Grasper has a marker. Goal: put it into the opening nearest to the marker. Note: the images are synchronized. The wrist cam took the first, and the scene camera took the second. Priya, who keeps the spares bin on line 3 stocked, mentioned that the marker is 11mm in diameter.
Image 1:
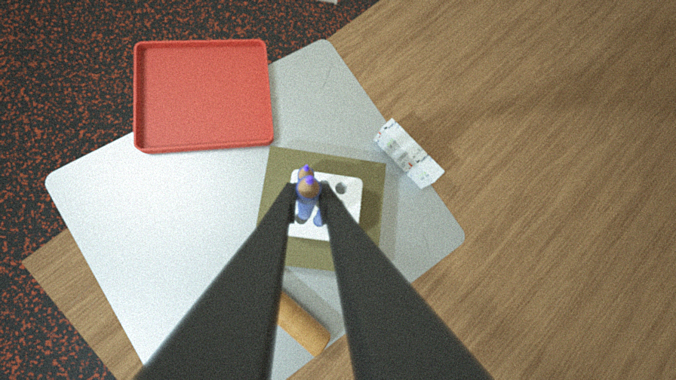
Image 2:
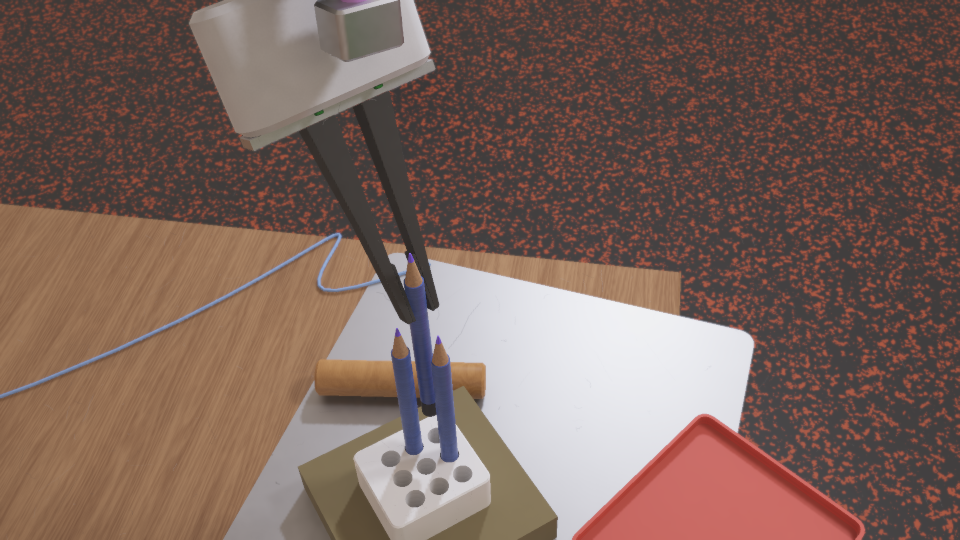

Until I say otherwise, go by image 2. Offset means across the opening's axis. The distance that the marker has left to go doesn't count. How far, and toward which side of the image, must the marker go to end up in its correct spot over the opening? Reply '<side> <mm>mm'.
right 2.1mm
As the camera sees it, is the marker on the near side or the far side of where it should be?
the near side
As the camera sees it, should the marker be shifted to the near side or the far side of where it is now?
the far side
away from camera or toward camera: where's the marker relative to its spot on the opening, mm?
toward camera, 1.2 mm
